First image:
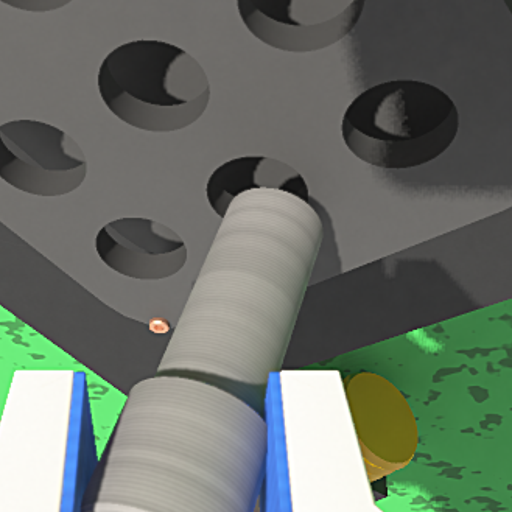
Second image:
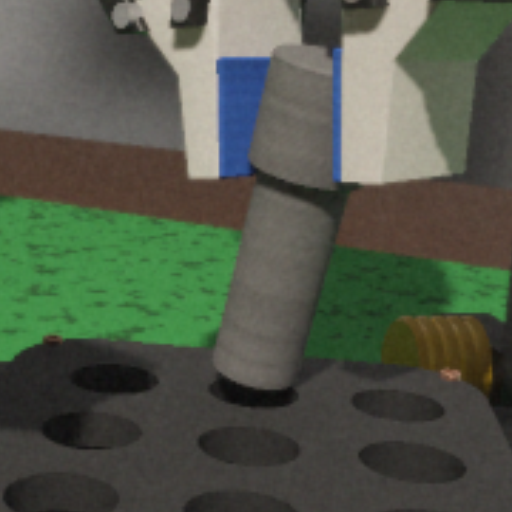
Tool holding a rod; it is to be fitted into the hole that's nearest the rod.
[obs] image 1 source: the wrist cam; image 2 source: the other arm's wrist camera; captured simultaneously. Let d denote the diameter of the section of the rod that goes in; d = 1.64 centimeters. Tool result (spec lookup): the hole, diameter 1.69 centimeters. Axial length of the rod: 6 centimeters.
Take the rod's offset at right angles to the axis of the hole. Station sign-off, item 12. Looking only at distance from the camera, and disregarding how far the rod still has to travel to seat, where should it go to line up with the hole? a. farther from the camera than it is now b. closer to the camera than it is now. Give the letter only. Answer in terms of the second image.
b
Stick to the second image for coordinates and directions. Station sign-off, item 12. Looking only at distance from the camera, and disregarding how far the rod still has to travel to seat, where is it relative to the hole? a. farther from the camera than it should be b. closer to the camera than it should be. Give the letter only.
a
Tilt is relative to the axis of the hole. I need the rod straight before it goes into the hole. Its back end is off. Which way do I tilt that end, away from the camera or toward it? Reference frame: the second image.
Away from the camera.
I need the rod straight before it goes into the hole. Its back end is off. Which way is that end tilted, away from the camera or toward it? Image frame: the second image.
Toward the camera.
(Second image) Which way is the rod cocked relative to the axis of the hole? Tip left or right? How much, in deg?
Left, 9°
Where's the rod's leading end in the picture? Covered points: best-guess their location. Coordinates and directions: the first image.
(276, 218)
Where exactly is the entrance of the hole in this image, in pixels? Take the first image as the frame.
(257, 194)
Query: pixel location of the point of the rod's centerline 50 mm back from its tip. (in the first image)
(178, 479)
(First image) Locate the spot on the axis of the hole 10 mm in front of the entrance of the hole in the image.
(252, 238)
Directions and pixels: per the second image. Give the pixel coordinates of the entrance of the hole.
(253, 391)
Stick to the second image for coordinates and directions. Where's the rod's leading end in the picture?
(252, 375)
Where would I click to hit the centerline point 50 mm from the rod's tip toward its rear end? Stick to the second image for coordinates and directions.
(319, 120)
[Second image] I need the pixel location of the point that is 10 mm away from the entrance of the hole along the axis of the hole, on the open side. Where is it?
(258, 340)
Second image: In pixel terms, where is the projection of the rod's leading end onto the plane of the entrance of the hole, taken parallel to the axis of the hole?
(252, 382)
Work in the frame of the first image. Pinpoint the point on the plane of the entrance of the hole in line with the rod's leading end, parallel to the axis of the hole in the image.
(277, 212)
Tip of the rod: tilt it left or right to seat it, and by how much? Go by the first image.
Left by 12°
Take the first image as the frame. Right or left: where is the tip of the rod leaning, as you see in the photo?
right
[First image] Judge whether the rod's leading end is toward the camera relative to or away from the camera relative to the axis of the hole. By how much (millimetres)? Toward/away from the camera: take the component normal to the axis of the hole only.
Away, 3.8 mm
